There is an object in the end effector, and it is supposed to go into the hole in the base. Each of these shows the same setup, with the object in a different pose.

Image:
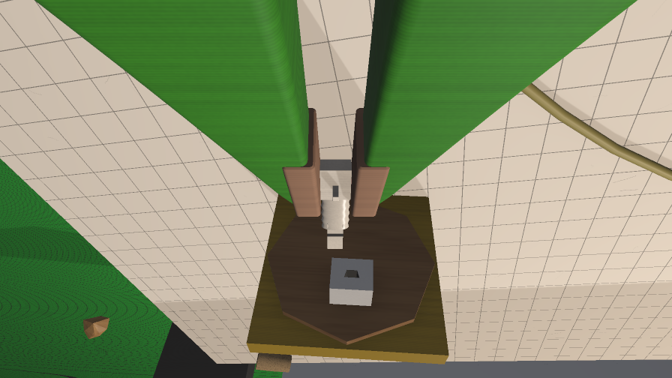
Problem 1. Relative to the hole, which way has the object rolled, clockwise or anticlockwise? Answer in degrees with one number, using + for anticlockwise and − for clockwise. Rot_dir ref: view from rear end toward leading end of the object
3.5

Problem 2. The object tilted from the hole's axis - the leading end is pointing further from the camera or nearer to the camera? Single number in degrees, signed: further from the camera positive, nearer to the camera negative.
-0.1

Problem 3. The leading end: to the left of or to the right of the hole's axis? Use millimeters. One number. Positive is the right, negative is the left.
-7.0
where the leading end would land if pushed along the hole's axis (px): (335, 277)
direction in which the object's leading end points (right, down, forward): [-0.01, 0.68, 0.73]

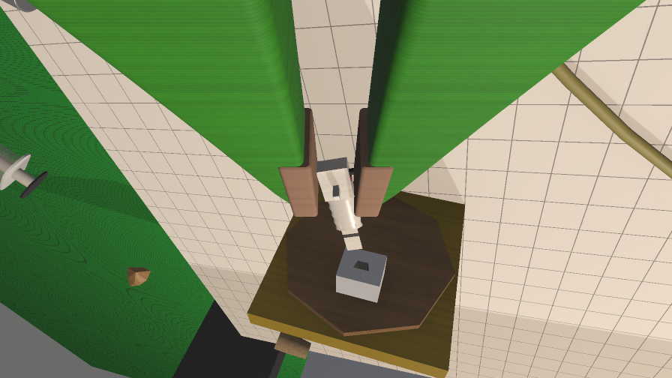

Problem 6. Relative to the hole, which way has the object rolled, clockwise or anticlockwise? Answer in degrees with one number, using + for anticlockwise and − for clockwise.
16.6

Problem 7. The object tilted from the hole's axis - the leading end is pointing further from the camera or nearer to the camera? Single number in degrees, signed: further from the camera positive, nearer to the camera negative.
-0.5

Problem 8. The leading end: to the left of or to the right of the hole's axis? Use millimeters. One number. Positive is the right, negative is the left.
-3.3
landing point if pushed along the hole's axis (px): (353, 269)
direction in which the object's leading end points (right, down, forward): [0.20, 0.69, 0.69]

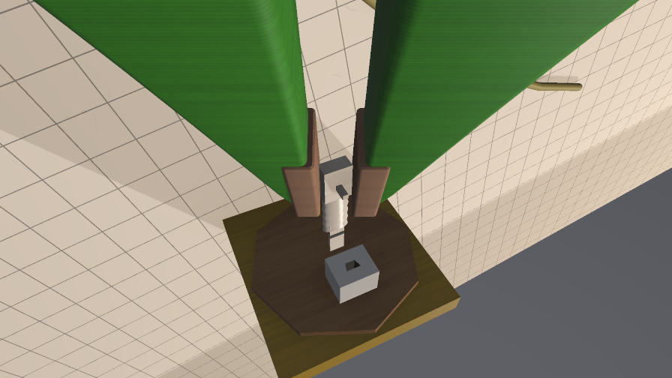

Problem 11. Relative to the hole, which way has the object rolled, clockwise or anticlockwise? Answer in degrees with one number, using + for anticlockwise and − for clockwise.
0.8

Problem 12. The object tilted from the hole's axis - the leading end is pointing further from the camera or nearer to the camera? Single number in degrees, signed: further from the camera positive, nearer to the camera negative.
0.0

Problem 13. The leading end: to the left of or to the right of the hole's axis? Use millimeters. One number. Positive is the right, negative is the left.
-6.7
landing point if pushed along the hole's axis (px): (335, 270)
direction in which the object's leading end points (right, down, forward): [0.00, 0.68, 0.73]

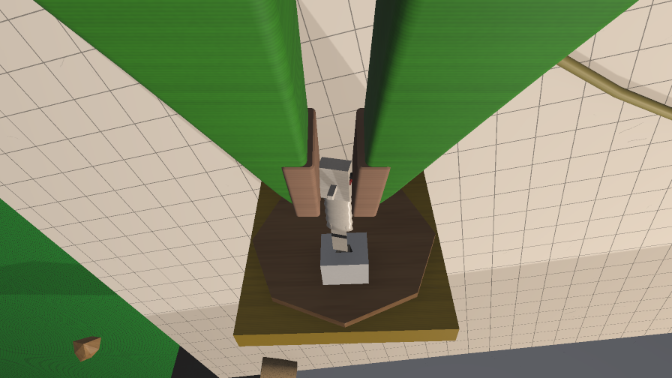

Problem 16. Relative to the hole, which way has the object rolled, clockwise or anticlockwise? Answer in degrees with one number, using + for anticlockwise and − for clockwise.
-14.7

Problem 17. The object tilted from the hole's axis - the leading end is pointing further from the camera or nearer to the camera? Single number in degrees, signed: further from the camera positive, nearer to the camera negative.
0.0

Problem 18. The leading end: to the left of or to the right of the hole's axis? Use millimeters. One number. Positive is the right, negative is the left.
-1.0
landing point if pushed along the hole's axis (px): (341, 250)
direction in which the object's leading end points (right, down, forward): [0.06, 0.70, 0.71]

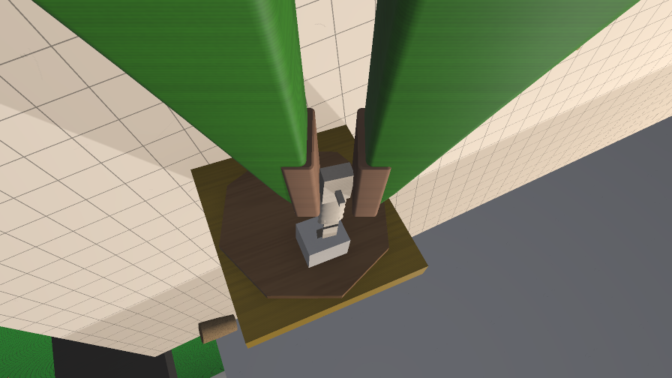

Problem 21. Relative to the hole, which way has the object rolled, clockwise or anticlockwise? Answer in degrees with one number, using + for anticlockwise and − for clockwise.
-6.7

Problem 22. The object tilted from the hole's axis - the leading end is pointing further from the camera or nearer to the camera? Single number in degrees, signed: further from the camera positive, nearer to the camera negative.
-0.2

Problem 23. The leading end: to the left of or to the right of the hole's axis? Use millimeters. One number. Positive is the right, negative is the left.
2.1
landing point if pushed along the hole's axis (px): (327, 241)
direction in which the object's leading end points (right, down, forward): [-0.08, 0.53, 0.84]

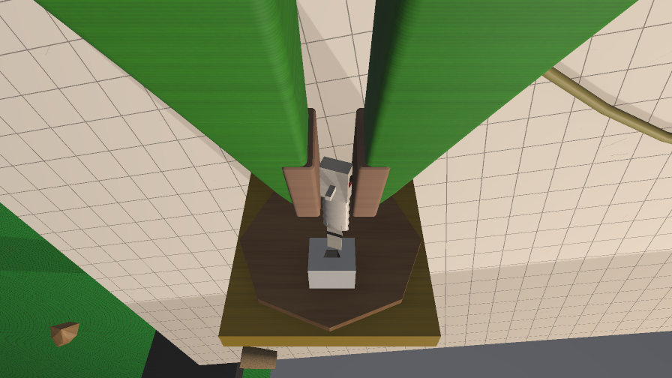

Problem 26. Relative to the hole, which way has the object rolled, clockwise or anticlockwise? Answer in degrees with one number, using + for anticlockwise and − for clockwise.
-19.8

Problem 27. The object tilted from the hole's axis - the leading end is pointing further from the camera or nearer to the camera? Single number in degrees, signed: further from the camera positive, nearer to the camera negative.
0.0

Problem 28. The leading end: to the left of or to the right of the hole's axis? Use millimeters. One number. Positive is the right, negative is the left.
1.5
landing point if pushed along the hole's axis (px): (335, 251)
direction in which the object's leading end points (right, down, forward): [0.00, 0.68, 0.73]

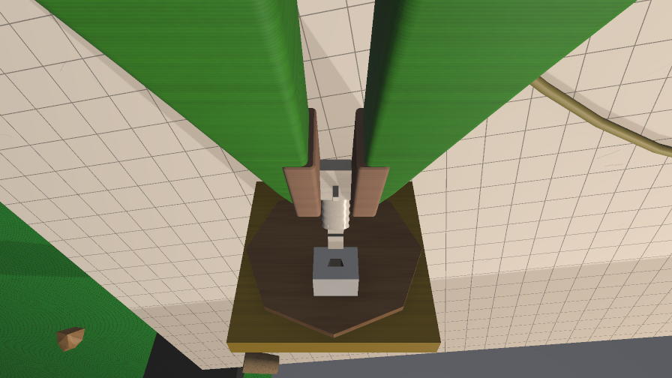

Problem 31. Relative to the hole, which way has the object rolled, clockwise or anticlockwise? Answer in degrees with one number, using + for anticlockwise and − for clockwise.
0.0

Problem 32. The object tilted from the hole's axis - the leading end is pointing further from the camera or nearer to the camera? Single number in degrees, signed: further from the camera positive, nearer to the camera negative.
0.0

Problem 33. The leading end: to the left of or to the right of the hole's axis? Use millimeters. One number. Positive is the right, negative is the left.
0.0
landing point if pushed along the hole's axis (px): (335, 262)
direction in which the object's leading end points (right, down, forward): [0.00, 0.68, 0.73]

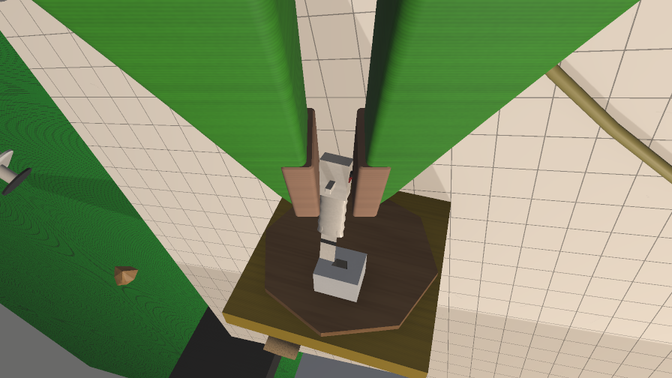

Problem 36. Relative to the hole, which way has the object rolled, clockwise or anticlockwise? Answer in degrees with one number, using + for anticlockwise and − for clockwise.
-2.1

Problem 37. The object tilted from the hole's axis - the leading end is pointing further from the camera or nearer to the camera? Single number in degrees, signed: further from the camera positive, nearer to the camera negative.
-11.4

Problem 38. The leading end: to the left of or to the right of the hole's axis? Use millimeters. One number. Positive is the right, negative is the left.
-4.7
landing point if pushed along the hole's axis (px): (328, 273)
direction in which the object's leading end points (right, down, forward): [-0.07, 0.81, 0.58]
